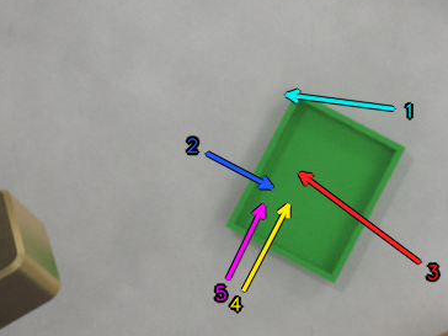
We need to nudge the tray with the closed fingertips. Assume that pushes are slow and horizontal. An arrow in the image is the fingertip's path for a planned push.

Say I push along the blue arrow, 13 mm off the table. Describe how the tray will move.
It slides, and turns counterclockwise by about 5° (seen from above).
